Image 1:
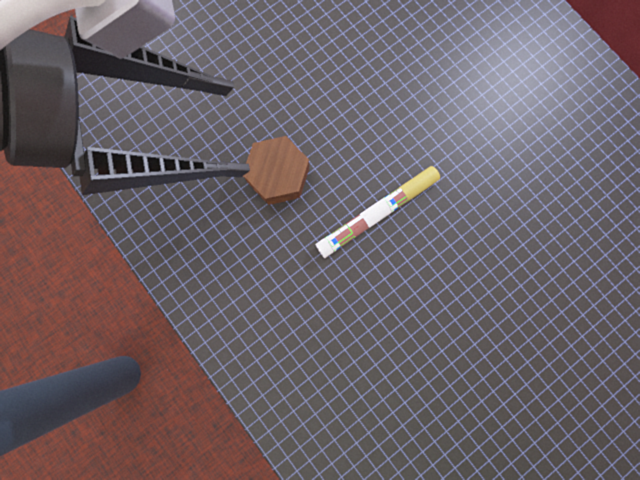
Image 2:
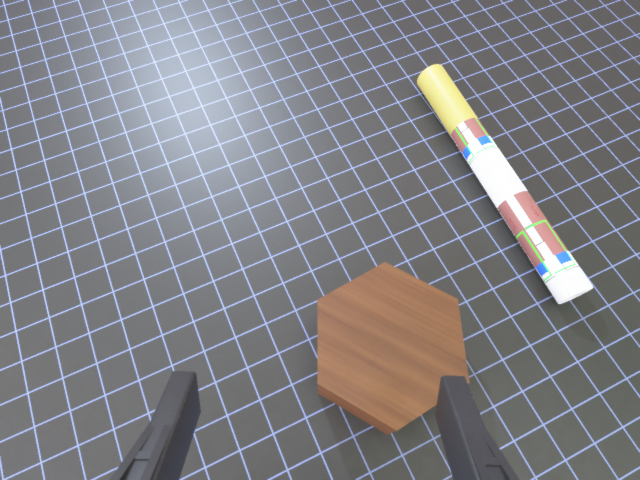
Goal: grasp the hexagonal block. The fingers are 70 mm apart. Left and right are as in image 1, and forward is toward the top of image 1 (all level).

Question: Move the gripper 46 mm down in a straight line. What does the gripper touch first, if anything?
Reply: The hexagonal block
